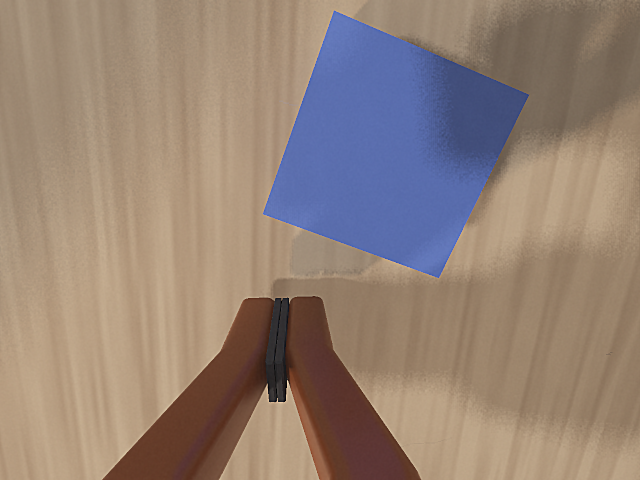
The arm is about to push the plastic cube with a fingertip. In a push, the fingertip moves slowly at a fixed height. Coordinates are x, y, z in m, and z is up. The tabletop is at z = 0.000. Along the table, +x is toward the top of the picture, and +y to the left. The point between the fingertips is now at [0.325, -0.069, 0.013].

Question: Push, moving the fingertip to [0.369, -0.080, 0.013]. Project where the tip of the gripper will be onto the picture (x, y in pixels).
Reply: [320, 155]

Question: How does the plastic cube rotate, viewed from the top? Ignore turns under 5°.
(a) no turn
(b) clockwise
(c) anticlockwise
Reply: b

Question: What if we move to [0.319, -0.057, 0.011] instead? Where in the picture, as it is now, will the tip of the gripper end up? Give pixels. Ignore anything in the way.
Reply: [241, 329]

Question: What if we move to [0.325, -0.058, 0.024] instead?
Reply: [235, 335]
